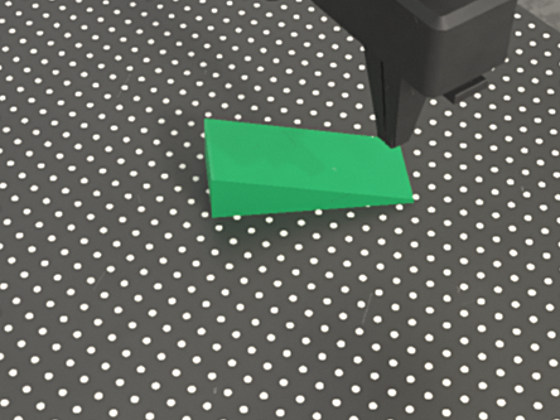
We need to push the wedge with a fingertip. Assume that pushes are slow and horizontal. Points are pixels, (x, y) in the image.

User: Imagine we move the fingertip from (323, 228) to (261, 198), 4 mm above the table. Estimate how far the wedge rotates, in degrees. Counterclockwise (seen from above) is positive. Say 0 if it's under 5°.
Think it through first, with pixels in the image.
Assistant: In the image, it goes mostly left.
The center of mass is at (280, 168). Projected to the push's height, it's at (280, 175).
The push's line passes below the center of mass.
Pushing left, below the center of mass, turns it clockwise.
Answer: -14
